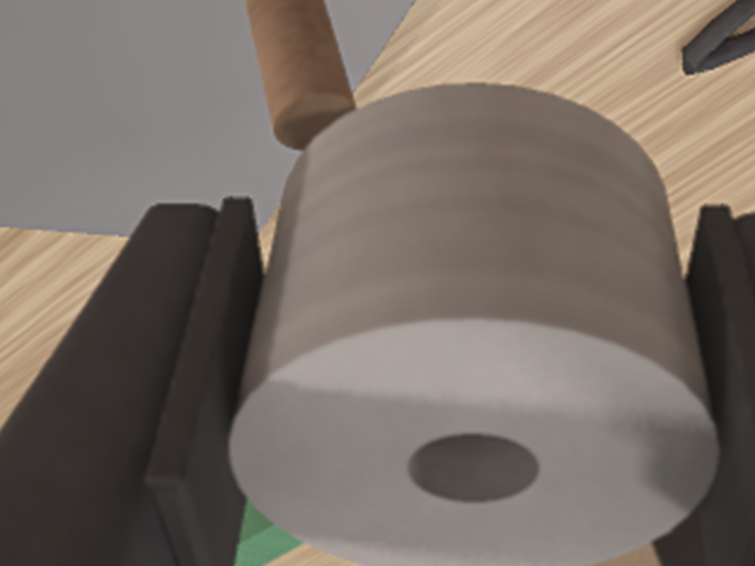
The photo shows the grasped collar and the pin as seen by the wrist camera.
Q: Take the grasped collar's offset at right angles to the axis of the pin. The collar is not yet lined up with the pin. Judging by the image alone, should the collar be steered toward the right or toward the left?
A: Toward the left
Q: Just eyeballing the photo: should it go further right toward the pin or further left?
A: It should go further left.
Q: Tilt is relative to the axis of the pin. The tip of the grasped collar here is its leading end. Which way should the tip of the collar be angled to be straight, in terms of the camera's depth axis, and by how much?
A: Toward the camera, 11°
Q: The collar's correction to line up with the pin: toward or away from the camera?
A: Toward
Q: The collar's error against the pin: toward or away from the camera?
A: Away
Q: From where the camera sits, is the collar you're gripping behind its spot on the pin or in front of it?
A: Behind
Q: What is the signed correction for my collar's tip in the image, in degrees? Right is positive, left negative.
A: -16°
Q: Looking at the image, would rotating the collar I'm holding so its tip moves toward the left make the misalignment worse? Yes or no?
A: No
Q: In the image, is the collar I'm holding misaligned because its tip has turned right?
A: Yes
